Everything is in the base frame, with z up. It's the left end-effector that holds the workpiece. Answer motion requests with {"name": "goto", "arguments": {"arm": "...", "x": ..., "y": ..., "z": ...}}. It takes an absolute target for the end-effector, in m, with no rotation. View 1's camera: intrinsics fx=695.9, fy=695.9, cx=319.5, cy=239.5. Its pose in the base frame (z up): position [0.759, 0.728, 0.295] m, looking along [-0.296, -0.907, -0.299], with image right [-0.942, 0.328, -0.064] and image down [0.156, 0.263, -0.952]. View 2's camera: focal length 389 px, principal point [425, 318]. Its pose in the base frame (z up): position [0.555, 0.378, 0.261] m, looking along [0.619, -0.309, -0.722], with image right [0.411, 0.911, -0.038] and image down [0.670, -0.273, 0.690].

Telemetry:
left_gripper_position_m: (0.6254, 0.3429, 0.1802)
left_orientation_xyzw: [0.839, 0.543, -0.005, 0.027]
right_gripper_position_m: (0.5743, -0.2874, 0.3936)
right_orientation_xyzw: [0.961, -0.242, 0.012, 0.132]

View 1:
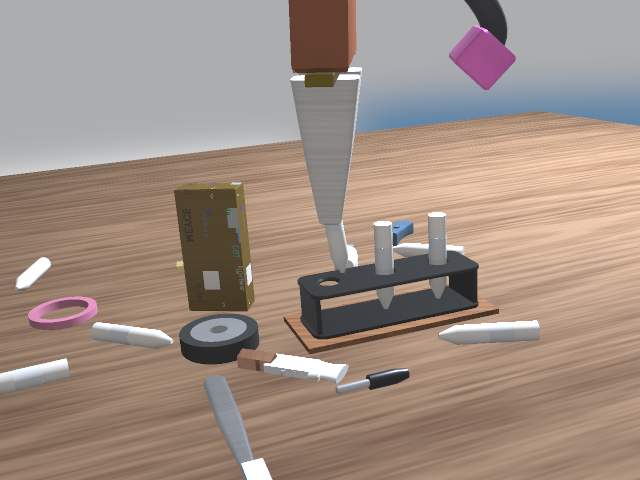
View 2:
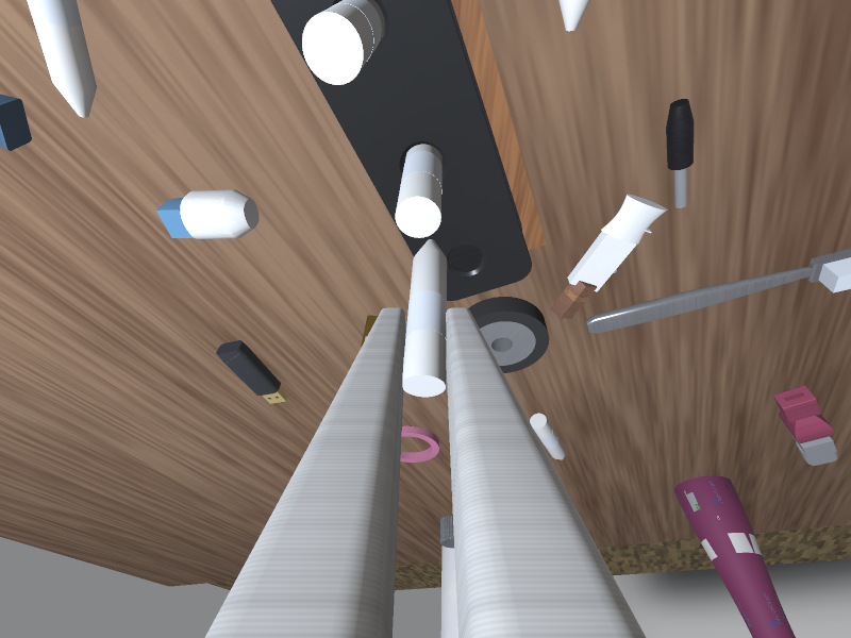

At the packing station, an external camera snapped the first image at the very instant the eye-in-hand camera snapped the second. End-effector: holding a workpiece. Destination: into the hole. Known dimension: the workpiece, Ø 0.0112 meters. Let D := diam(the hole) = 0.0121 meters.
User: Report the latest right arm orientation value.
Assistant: [0.961, -0.242, 0.012, 0.132]

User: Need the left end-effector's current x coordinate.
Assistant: 0.6254 m

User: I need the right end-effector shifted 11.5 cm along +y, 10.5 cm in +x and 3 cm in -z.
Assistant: {"name": "goto", "arguments": {"arm": "right", "x": 0.6793, "y": -0.1724, "z": 0.3636}}

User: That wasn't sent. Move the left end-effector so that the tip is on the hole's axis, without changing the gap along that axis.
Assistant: {"name": "goto", "arguments": {"arm": "left", "x": 0.6378, "y": 0.3512, "z": 0.1802}}
